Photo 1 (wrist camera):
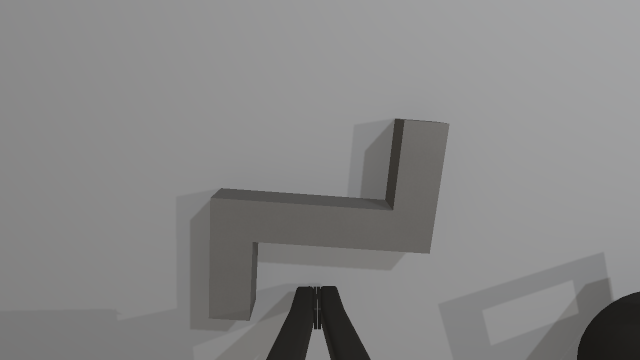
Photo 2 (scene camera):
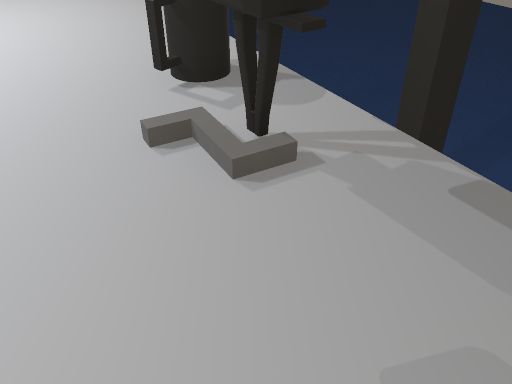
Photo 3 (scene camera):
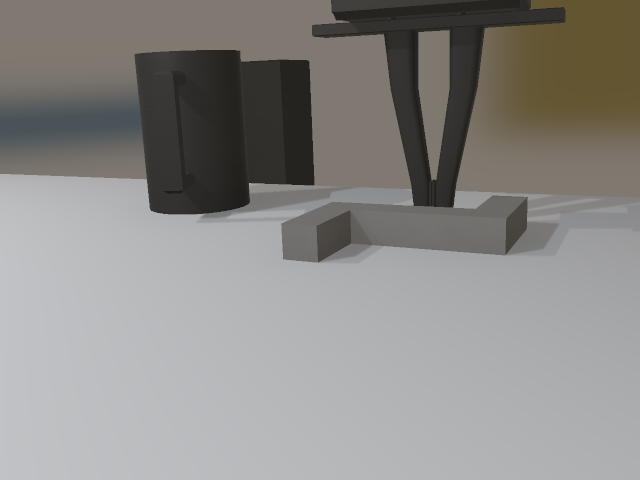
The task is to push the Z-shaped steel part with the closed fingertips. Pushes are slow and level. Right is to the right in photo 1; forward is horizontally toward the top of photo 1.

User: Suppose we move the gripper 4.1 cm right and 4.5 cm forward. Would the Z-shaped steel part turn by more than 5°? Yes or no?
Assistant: Yes
